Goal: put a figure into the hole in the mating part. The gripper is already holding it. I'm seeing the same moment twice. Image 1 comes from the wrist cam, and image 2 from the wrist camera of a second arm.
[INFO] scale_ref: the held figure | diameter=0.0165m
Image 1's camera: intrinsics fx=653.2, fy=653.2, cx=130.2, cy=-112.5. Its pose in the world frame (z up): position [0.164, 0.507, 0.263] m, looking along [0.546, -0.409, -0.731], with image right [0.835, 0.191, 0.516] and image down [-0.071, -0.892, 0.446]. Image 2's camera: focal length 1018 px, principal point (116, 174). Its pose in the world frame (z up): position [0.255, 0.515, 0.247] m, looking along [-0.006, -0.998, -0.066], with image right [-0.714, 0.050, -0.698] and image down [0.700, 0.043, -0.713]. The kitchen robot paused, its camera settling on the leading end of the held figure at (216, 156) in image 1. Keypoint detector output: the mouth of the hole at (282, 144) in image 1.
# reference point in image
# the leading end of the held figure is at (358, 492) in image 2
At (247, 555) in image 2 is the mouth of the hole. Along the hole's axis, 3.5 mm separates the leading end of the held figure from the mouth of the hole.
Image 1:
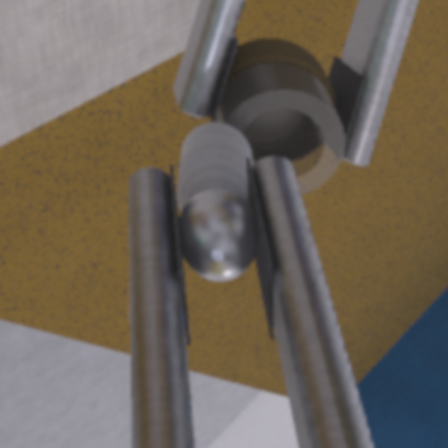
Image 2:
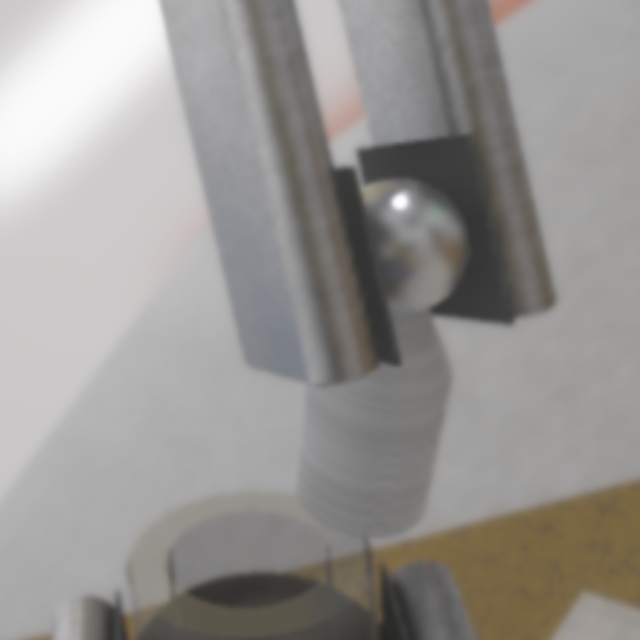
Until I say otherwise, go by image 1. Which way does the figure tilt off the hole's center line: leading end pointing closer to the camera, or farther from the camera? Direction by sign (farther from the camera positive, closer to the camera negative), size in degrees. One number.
15
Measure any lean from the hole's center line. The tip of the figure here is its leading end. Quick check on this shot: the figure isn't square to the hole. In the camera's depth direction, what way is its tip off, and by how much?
Away from the camera, 15°
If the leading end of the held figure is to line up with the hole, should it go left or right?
right
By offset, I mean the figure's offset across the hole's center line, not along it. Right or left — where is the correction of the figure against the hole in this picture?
Right
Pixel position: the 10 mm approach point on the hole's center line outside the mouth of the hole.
(290, 172)
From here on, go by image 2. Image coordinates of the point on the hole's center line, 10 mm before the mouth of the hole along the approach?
(239, 481)
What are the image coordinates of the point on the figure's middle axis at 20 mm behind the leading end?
(380, 361)
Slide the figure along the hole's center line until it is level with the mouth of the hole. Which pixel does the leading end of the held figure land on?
(360, 516)
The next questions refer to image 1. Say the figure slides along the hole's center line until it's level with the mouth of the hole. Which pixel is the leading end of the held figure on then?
(215, 147)
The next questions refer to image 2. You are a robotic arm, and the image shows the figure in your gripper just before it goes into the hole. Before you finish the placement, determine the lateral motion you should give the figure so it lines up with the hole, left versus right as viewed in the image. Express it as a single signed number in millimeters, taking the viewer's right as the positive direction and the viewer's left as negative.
-14 mm
